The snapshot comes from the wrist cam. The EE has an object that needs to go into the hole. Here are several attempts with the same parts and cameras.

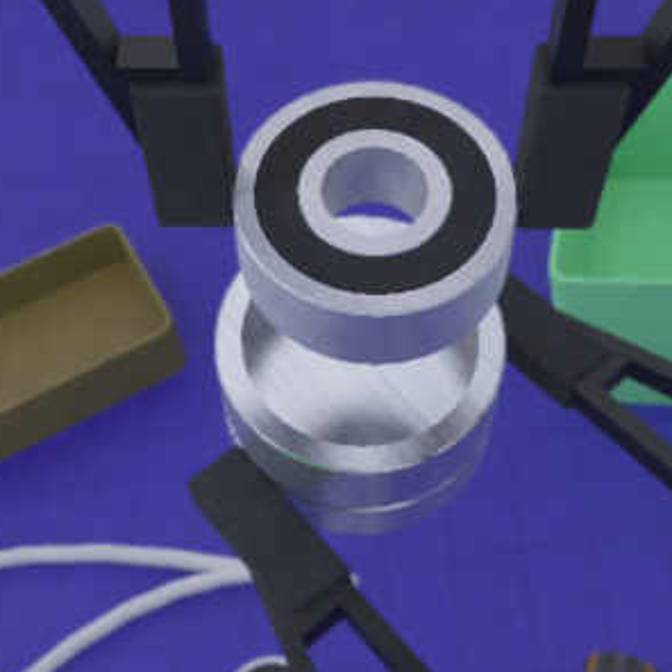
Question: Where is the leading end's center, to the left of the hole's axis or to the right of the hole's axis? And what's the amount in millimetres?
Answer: 1.4 mm right
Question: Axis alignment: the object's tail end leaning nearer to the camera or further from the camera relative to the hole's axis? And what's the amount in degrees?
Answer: 0 degrees
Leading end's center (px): x=372, y=243
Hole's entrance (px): x=359, y=334
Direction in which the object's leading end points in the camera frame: [0.03, 0.61, 0.79]
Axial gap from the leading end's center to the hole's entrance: 27.6 mm

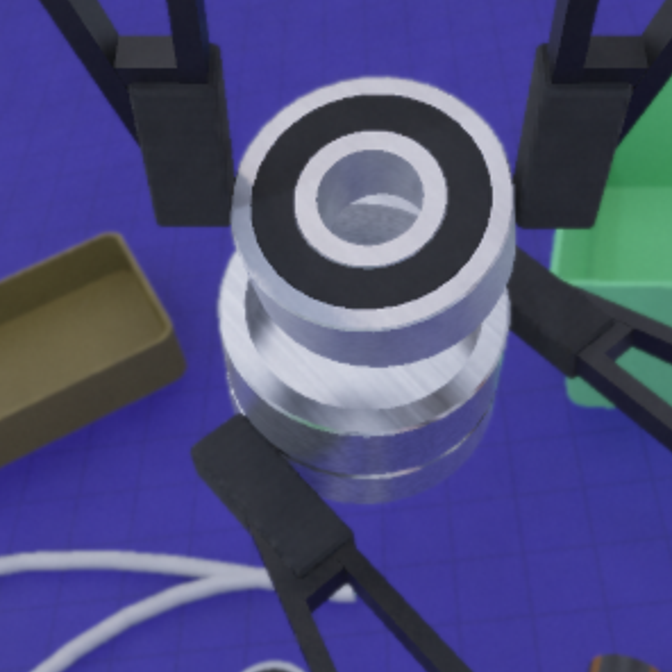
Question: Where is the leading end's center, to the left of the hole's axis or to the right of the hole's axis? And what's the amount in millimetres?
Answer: 1.9 mm right
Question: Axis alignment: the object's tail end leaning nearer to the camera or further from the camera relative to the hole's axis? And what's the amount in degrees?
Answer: 9 degrees nearer
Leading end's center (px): x=379, y=239
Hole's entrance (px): x=363, y=300
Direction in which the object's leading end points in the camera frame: [0.16, 0.50, 0.85]
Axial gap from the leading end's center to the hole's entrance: 23.9 mm

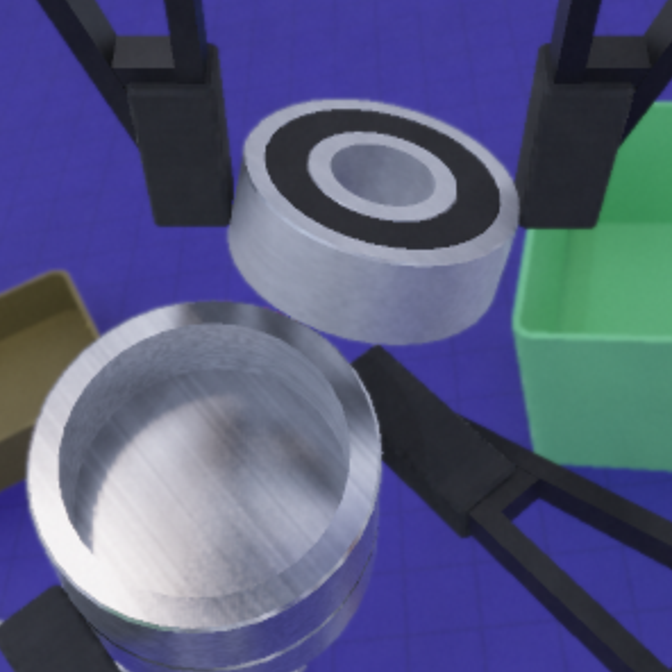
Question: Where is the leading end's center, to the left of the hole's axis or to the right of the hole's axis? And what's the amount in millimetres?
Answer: 20.5 mm right
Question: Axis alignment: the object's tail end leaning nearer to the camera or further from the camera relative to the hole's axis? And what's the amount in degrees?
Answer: 18 degrees further
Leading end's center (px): x=362, y=251
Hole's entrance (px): x=204, y=450
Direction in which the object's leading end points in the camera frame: [-0.18, 0.83, 0.53]
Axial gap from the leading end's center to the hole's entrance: 6.9 mm

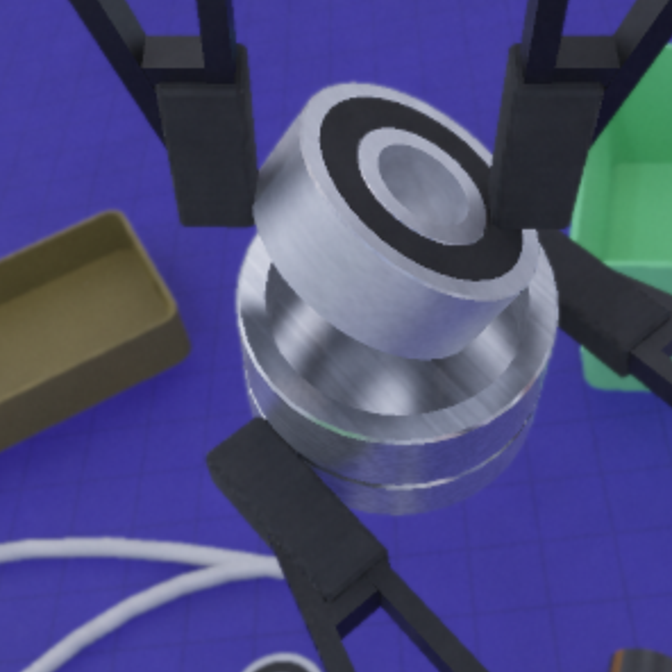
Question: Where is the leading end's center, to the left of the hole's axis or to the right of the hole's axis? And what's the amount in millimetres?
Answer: 3.4 mm left
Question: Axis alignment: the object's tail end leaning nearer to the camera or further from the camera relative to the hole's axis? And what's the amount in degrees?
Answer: 15 degrees further
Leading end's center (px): x=371, y=245
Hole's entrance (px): x=396, y=293
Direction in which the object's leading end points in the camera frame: [-0.49, 0.67, 0.56]
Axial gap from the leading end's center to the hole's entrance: 10.0 mm

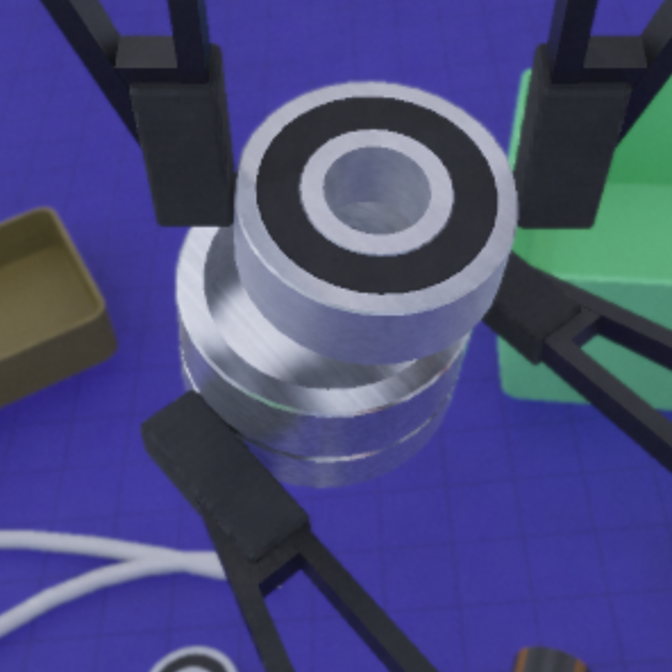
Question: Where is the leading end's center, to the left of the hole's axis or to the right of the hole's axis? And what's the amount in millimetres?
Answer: 4.8 mm right
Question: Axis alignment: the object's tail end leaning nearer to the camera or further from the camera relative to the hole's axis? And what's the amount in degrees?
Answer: 0 degrees
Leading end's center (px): x=368, y=243
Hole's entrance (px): x=327, y=276
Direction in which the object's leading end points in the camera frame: [-0.04, 0.62, 0.79]
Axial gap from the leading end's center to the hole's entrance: 16.3 mm

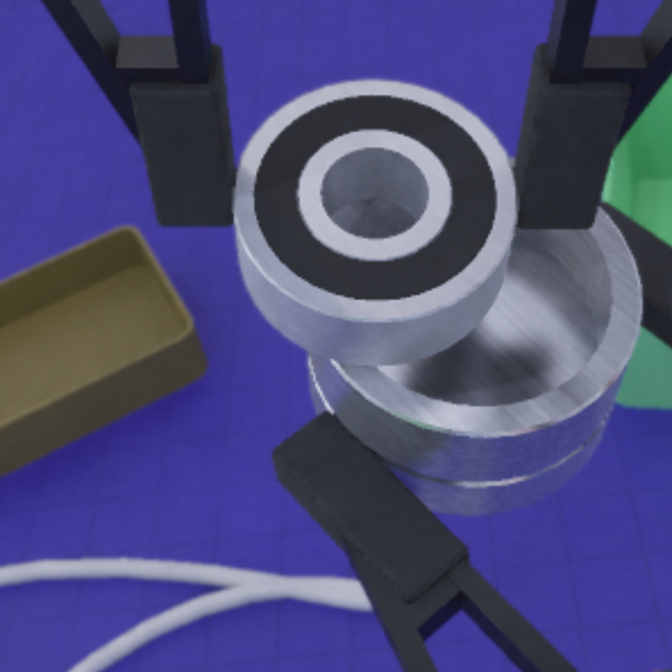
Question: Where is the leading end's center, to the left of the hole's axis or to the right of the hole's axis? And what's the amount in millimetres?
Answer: 12.6 mm left
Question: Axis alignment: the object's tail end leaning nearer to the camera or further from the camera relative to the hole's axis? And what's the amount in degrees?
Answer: 4 degrees nearer
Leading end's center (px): x=372, y=242
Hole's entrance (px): x=472, y=280
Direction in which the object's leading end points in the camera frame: [0.03, 0.57, 0.82]
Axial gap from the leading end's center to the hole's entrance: 1.9 mm

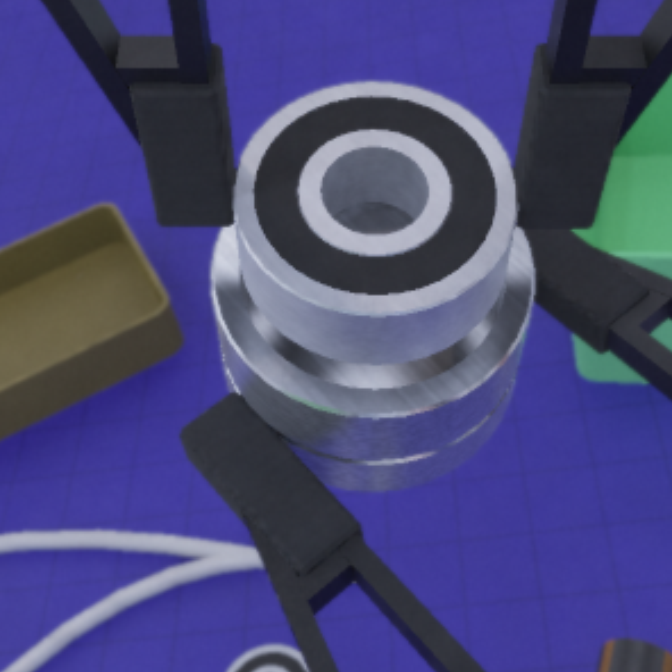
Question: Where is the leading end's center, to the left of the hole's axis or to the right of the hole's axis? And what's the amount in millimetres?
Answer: 0.0 mm
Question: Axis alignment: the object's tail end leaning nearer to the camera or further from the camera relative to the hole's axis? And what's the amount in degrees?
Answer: 0 degrees
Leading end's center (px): x=372, y=243
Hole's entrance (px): x=372, y=267
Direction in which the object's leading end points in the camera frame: [0.03, 0.61, 0.79]
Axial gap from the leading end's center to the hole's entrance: 5.5 mm

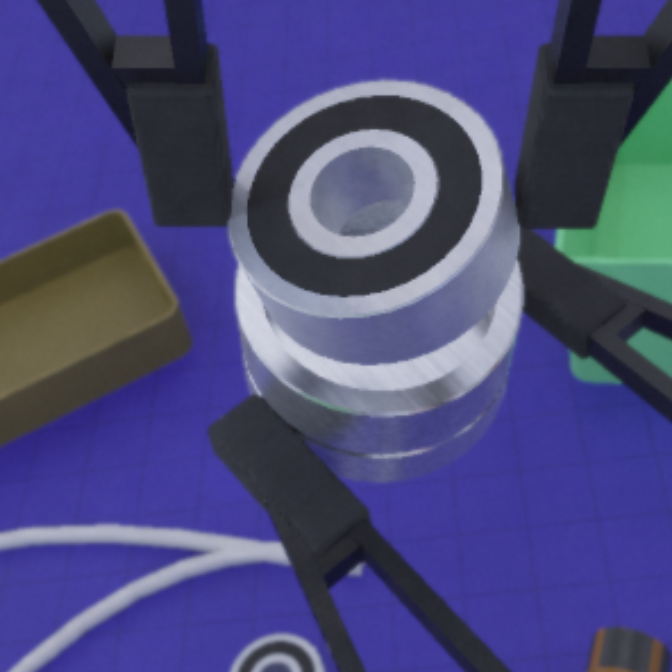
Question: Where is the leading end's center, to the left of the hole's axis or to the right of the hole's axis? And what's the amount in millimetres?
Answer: 0.6 mm right
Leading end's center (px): x=384, y=243
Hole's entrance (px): x=378, y=282
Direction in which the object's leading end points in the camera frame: [0.28, 0.59, 0.75]
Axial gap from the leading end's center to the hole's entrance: 24.6 mm
